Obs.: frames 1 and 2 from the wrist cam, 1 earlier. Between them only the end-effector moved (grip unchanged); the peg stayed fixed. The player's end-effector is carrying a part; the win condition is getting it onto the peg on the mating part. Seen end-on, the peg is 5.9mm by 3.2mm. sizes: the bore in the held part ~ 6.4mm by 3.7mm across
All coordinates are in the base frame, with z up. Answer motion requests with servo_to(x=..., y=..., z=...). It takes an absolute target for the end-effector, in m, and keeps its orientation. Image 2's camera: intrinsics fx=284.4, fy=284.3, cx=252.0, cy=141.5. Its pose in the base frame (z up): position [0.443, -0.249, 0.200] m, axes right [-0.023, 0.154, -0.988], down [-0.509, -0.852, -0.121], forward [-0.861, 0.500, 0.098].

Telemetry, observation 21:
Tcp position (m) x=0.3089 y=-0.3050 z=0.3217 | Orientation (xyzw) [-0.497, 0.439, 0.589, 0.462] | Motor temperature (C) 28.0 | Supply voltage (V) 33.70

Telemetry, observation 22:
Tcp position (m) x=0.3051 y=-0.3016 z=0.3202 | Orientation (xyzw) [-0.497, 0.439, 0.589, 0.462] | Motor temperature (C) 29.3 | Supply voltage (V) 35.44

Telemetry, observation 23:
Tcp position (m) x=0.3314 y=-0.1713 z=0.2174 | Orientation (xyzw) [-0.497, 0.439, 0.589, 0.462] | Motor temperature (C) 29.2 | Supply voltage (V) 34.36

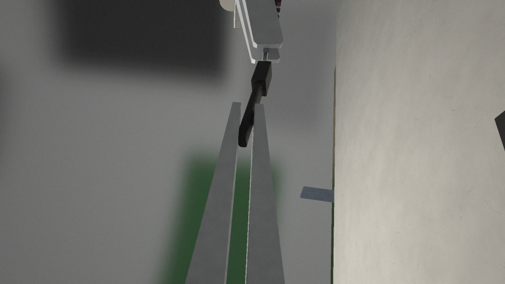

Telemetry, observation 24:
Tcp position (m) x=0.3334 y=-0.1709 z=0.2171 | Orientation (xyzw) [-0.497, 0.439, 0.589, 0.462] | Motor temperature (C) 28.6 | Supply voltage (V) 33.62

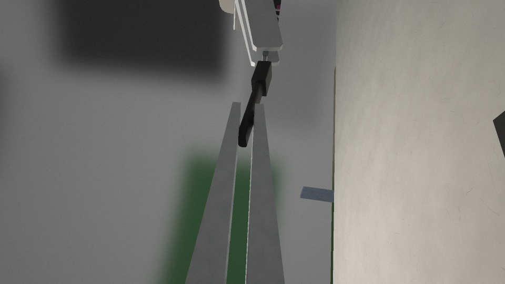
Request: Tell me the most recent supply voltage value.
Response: 33.62 V
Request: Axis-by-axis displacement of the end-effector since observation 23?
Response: x=0.0020 y=0.0004 z=-0.0003
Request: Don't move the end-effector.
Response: servo_to(x=0.3334, y=-0.1709, z=0.2171)
